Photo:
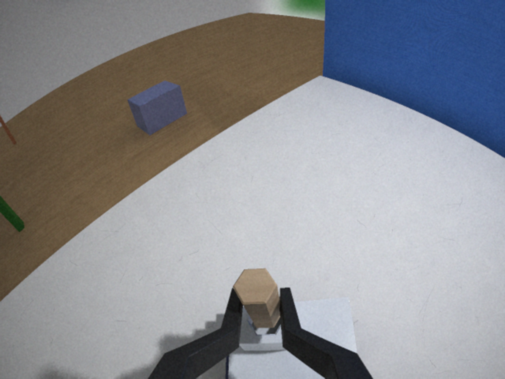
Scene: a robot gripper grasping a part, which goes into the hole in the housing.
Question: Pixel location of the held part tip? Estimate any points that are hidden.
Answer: (265, 314)
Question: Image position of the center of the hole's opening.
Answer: (265, 319)
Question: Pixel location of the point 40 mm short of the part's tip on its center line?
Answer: (255, 288)
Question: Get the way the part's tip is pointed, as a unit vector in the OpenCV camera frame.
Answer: [0.14, 0.69, 0.71]
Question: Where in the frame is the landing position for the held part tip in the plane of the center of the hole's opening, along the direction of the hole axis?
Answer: (265, 317)
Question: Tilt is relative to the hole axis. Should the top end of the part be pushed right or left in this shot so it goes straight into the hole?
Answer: Right.
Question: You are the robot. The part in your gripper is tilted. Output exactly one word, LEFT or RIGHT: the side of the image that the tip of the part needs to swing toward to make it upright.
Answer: LEFT
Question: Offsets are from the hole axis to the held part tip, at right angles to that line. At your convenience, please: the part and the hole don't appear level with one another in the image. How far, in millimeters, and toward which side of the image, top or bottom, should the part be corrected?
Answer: Toward the bottom, 1 mm
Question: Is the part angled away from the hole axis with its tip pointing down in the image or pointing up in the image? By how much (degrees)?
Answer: down, 1 degree
